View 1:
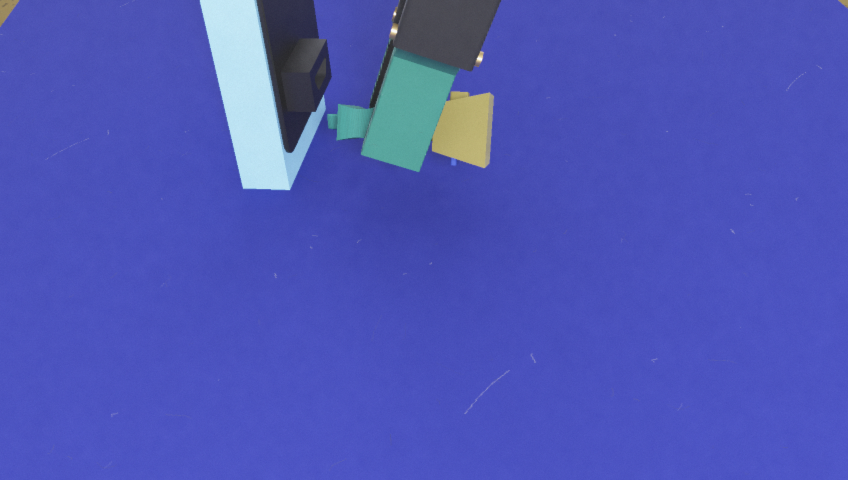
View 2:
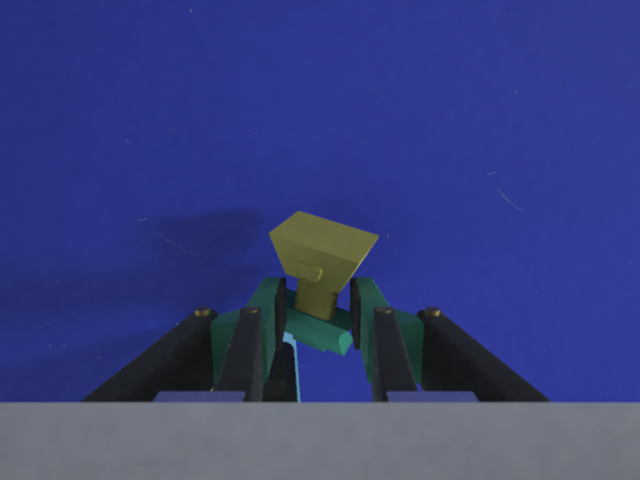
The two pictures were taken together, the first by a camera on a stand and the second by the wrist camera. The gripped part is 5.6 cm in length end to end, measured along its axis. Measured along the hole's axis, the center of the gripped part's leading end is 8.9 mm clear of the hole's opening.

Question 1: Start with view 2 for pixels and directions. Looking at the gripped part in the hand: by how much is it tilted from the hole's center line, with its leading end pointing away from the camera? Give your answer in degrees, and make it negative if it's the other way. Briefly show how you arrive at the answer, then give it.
Leading end at [310, 342]
50 mm back along its center line: [323, 246]
If it were straight, that would be at [325, 249]
The difference has a component of 2.8 px away from the camera
At about 1.39 px/mm, that's 2.8 / 1.39 = 2.0 mm
Its tail end leans asin(2.0 / 50) = 2° that way, so its leading end points towards the camera
=> -2
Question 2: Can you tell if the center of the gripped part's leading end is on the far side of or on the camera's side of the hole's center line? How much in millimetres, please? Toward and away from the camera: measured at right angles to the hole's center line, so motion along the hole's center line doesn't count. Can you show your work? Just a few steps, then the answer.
View 2: leading end at [310, 342], hole at [255, 364]
View 1: leading end at [332, 121], hole at [321, 74]
Let g be the gap along the axis, d the offset away from view 2's camera, and s the offset to the right in view 2
s ≈ 23.4 mm
In view 2 it looks 10.3 mm out along the axis: 0.65 g + 0.75 d - 0.07 s = 10.3
In view 1 it looks 3.7 mm out along the axis: 0.97 g + 0.1 d - 0.24 s = 3.7
Solving: g = 8.7 mm, d = 8.3 mm
=> Far side, 8.3 mm
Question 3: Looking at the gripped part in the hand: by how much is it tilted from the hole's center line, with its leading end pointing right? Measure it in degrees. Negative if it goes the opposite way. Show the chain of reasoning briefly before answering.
Leading end at [310, 342]
50 mm back along its center line: [323, 246]
If it were straight, that would be at [325, 249]
The difference has a component of 1.4 px left
At about 2.57 px/mm, that's 1.4 / 2.57 = 0.5 mm
Its tail end leans asin(0.5 / 50) = 1° that way, so its leading end points right
=> +1
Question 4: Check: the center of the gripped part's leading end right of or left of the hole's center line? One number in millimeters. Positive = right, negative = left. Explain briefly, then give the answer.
Leading end at [310, 342], hole at [255, 364]
Gap along the axis ≈ 8.9 mm
Pushed straight in, it lands at [308, 355]
Its miss has a component of 51.8 px right
Scale that way ≈ 2.22 px/mm
Offset = 51.8 / 2.22 = 23.3 mm
=> +23.3
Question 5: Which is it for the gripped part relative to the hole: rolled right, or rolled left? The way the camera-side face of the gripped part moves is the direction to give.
Left
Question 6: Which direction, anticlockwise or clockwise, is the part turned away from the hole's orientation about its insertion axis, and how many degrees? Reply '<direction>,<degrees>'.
clockwise,31
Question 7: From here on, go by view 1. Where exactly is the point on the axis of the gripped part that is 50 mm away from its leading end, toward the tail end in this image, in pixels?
[473, 129]
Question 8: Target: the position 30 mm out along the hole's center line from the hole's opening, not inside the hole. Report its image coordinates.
[400, 75]
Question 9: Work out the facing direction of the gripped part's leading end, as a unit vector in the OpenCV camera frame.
[-0.99, -0.07, 0.11]
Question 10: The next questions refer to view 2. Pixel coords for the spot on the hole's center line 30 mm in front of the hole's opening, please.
[258, 314]
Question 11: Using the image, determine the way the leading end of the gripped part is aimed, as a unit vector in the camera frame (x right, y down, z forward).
[-0.12, 0.87, 0.49]
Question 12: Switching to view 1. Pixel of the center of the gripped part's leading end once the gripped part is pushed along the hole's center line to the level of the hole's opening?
[307, 120]
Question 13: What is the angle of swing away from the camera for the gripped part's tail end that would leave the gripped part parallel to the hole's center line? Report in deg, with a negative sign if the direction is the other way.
-1
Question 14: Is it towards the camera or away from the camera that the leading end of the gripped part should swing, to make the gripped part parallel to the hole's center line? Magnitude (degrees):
Away, 1 deg
